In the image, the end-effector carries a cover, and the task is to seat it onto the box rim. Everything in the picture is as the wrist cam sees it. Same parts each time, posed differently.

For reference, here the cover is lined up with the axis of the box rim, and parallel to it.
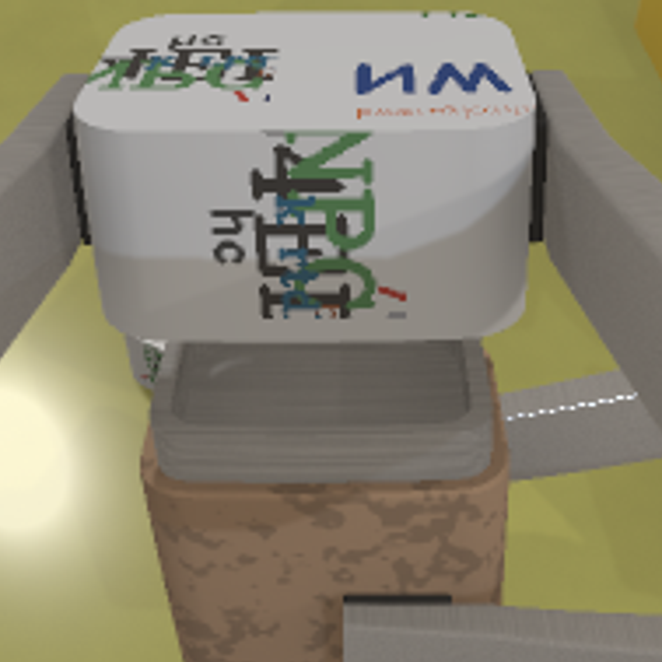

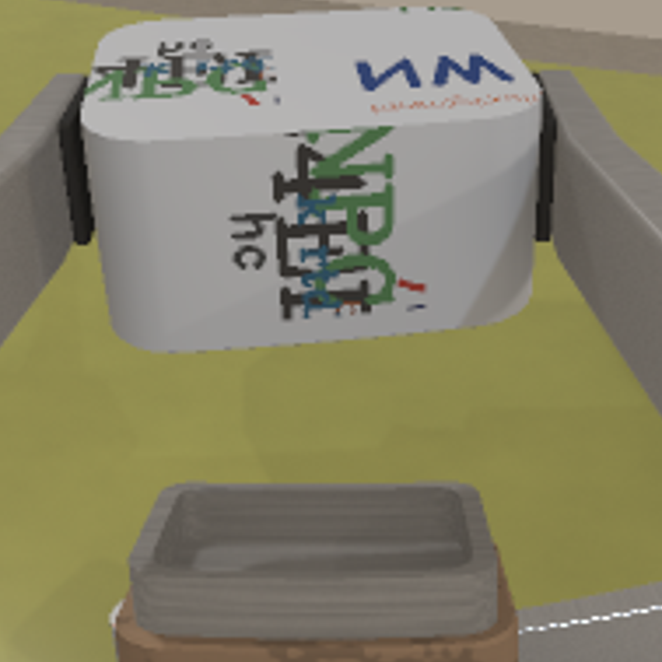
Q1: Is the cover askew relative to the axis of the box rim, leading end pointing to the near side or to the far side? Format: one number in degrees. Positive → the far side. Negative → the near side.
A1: 22

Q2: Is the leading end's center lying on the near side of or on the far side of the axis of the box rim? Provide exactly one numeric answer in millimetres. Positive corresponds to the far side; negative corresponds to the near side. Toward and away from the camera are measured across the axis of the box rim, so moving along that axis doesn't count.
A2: 6

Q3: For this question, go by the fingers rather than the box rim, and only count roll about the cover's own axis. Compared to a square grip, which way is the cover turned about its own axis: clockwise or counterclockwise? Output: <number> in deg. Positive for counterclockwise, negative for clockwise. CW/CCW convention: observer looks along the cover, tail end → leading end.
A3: 8

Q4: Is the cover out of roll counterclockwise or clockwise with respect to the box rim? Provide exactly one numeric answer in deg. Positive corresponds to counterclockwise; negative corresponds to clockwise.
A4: 8
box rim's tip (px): [314, 526]

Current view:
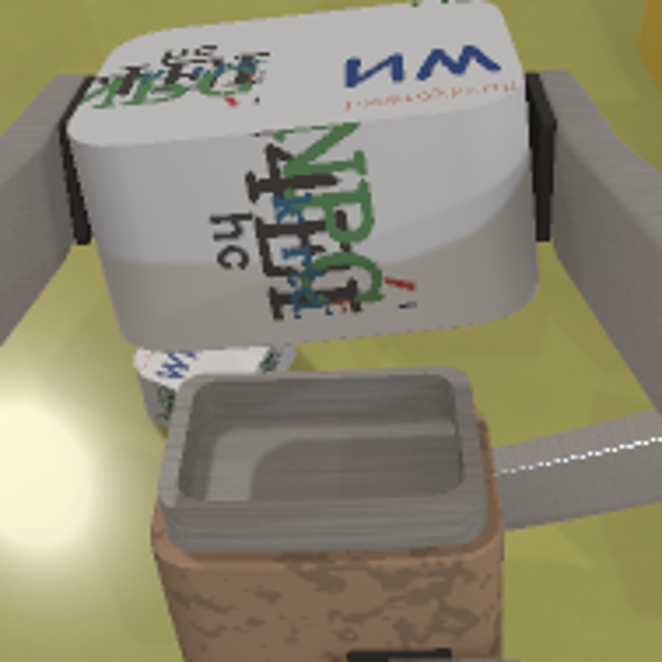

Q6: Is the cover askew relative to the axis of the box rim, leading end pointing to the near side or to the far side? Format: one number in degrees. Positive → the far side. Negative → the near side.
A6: -1

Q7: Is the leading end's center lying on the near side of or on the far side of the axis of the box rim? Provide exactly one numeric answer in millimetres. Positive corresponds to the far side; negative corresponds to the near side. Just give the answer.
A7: 0

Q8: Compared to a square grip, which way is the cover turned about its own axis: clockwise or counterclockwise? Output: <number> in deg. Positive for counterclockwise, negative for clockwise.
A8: 0

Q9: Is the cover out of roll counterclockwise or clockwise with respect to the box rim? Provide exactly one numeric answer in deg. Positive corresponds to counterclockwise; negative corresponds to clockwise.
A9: 0
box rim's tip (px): [321, 434]

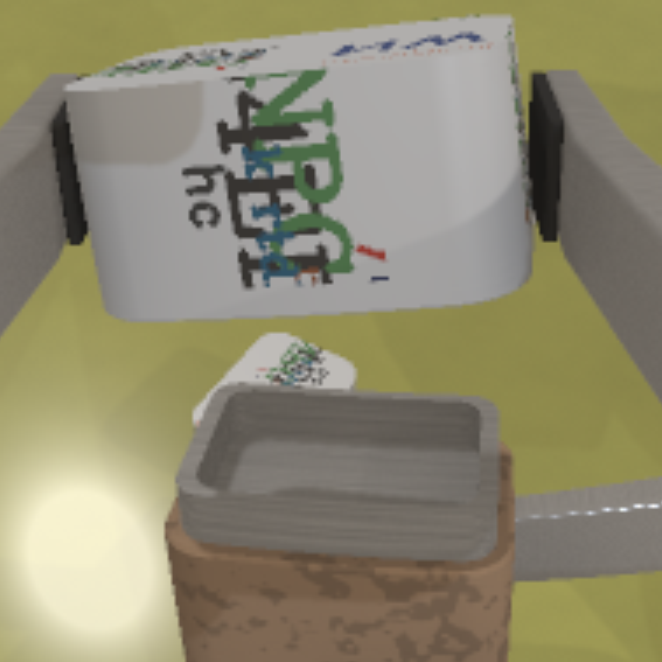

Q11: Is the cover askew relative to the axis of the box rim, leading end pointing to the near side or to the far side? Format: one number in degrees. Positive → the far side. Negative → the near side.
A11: -8

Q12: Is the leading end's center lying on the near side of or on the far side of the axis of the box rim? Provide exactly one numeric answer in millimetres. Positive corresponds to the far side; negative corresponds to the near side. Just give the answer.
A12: -8

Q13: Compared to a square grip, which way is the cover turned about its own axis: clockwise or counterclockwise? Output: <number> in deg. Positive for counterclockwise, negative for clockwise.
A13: -10

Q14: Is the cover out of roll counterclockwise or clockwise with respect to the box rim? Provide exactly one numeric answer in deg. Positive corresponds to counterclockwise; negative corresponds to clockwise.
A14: -3
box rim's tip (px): [344, 444]

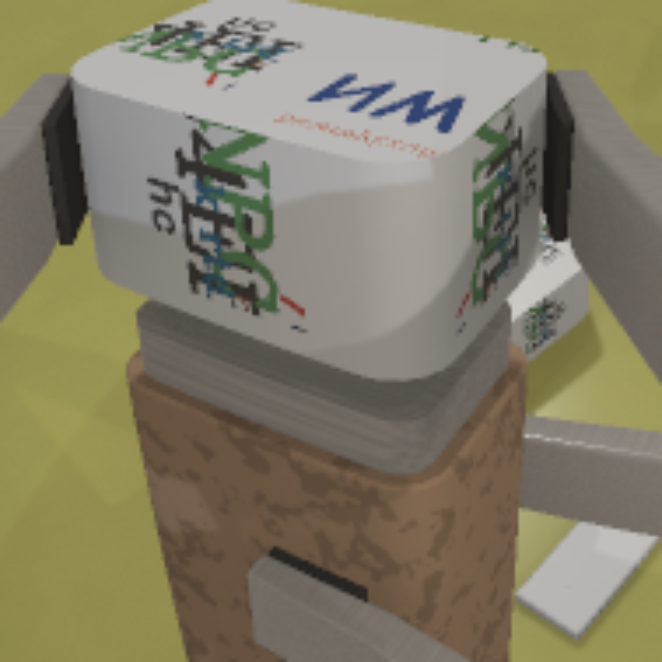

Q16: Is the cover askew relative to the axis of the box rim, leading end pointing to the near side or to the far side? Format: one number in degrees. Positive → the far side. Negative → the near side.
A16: 0

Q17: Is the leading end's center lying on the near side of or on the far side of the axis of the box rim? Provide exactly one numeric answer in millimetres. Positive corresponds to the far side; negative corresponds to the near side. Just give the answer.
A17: 0

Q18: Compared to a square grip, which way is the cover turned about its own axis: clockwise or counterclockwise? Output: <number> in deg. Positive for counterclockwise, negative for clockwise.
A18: -31

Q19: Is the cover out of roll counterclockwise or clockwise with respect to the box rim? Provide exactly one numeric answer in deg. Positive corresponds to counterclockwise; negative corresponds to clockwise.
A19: 0
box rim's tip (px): [322, 313]

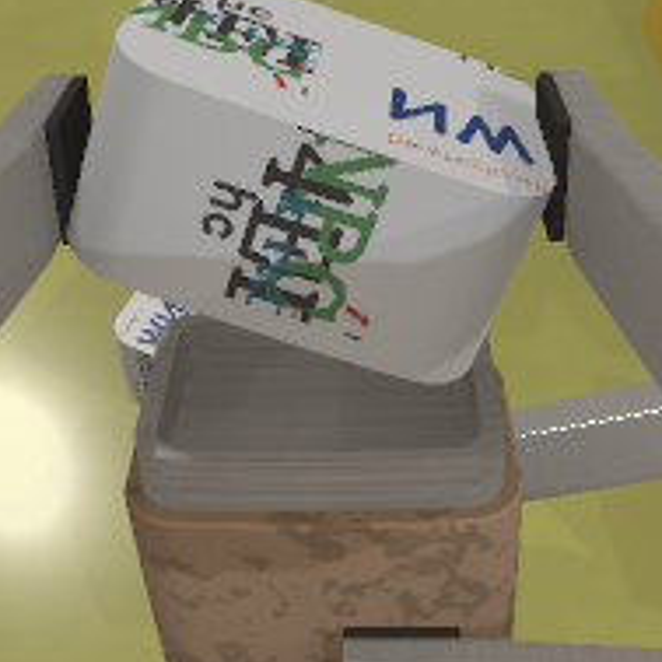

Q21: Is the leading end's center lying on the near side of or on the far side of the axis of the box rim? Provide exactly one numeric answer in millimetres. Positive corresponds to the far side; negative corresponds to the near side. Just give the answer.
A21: 10

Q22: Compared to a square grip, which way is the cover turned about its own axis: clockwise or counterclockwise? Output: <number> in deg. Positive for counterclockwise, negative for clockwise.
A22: -5

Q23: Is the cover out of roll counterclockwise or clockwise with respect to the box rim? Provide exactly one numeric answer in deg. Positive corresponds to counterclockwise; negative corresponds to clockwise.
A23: -5
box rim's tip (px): [320, 381]

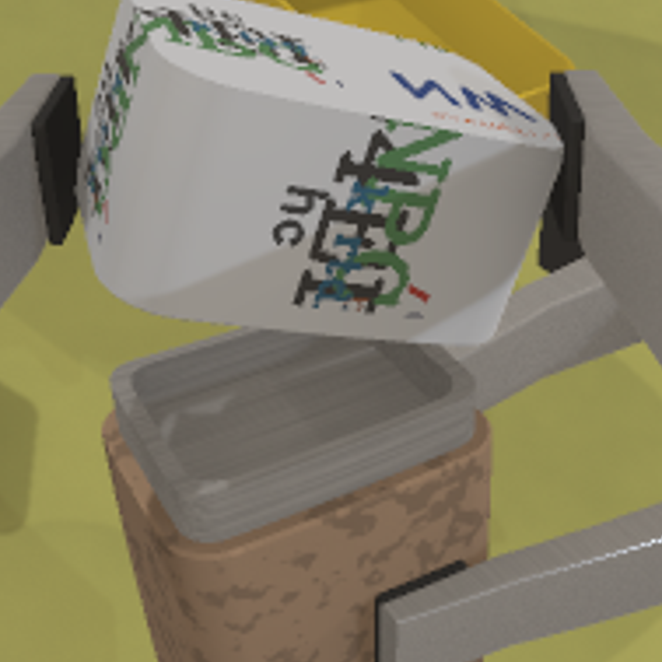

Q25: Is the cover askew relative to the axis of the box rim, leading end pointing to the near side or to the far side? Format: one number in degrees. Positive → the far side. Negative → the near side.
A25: -5

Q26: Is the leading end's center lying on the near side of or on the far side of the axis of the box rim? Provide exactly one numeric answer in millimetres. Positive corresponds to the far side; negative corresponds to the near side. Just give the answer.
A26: 0

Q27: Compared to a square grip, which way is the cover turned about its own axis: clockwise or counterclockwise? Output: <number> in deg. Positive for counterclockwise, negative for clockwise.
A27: 21

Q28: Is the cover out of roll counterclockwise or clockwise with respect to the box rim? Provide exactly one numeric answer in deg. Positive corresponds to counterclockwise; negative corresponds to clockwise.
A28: -10
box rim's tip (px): [289, 383]

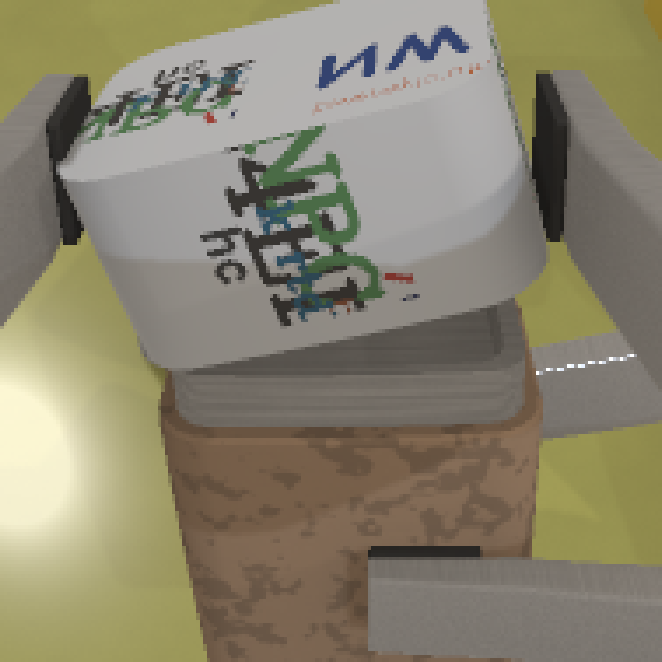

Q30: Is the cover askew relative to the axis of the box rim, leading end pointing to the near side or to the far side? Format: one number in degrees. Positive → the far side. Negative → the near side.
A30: 0

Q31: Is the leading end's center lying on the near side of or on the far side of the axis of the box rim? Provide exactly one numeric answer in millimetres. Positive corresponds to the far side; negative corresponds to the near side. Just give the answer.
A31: 0

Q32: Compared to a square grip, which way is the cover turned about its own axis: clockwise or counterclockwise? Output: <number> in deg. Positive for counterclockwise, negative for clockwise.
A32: -3

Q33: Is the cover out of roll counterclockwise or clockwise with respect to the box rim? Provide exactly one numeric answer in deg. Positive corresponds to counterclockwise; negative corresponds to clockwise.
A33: -3
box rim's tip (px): [347, 304]
